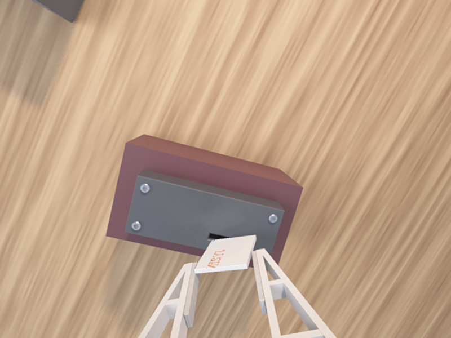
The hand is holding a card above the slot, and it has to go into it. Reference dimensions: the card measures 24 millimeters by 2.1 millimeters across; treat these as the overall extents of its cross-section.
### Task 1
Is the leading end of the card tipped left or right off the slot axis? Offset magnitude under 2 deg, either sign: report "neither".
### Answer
right
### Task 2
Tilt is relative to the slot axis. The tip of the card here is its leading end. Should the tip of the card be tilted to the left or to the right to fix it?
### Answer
The tip should be tilted to the left.
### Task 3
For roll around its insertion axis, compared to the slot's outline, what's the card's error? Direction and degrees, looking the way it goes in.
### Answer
Counterclockwise 28°
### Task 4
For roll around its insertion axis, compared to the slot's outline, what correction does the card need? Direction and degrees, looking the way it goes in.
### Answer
Clockwise 28°
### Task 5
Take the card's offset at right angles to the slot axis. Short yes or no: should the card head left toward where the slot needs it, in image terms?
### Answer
Yes
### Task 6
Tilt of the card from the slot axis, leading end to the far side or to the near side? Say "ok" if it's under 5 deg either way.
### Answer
ok
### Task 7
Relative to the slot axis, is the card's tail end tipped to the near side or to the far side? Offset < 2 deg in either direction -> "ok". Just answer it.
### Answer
near side
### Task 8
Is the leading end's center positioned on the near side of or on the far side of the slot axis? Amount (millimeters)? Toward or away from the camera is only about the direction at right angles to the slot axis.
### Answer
4 mm to the near side
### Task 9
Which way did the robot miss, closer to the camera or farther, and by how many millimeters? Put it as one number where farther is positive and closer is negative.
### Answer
-4 mm
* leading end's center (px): [233, 239]
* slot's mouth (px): [231, 241]
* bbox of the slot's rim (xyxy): [208, 233, 253, 249]
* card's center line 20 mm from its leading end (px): [225, 256]
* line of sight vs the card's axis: 26 deg
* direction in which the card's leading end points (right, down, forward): [0.21, -0.19, 0.96]
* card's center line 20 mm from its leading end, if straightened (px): [238, 257]
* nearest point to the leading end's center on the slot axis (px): [232, 246]
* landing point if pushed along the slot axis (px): [232, 234]
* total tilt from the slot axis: 17 deg
